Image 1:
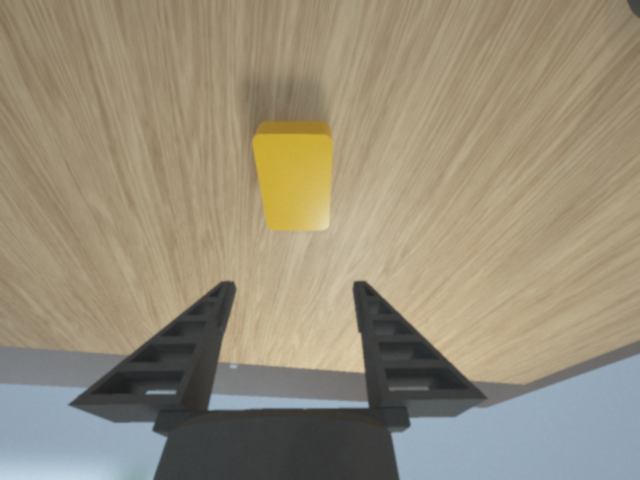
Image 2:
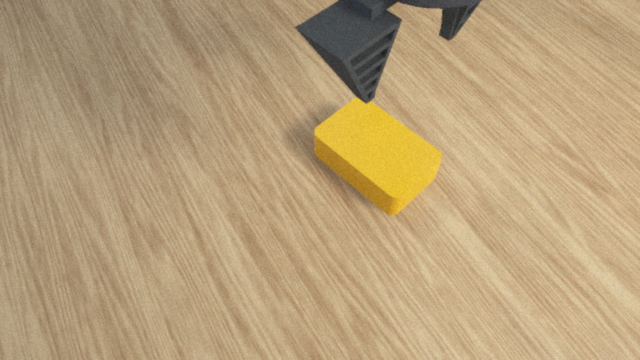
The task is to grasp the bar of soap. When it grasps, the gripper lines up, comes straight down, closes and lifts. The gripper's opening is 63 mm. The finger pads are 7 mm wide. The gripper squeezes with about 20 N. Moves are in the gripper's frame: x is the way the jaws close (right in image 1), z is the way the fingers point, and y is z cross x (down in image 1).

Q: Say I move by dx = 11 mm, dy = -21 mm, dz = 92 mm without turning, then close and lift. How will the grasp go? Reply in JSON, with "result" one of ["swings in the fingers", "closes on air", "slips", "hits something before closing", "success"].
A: {"result": "hits something before closing"}
